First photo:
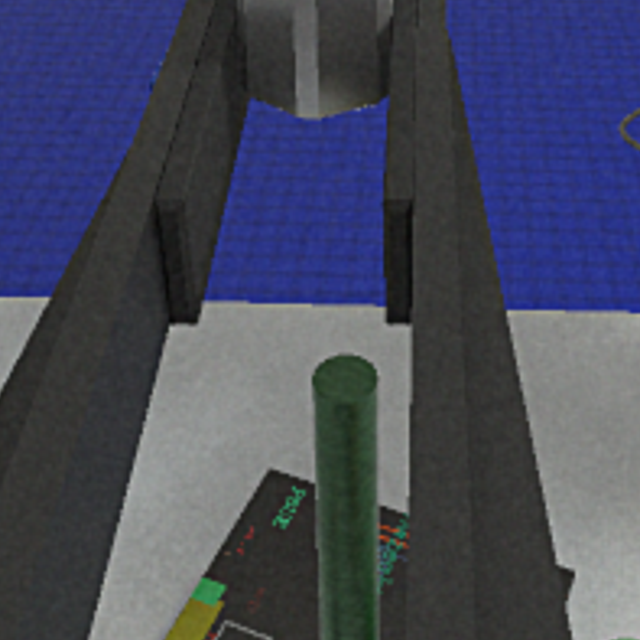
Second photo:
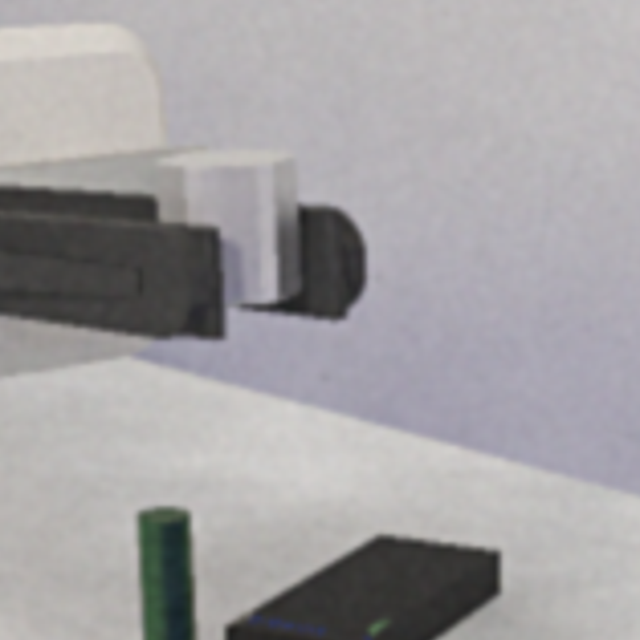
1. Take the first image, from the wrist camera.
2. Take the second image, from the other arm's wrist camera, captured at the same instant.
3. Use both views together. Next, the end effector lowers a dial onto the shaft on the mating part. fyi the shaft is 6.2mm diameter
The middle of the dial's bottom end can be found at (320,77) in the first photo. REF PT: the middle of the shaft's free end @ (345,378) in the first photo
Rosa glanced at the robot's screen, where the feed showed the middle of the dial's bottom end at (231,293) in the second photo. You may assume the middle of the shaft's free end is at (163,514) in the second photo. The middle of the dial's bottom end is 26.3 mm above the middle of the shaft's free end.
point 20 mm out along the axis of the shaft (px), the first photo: (341,204)
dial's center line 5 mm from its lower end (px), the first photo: (319,30)
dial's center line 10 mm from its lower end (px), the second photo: (227,202)
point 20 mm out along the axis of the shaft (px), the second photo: (155,340)
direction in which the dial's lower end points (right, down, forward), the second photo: [0.06, 0.99, 0.13]
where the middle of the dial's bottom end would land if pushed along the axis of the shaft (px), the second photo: (241,530)
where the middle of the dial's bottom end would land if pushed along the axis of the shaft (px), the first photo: (326,299)

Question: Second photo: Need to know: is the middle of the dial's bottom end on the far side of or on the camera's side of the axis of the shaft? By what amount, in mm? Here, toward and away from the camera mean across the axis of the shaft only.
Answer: 7.2 mm to the camera's side

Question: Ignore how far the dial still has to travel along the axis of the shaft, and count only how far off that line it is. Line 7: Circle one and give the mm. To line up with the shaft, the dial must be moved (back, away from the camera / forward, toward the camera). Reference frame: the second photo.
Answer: Back, away from the camera, 7.2 mm

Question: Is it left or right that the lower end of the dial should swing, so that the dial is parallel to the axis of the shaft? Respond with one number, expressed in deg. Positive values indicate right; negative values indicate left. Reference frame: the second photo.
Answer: 0
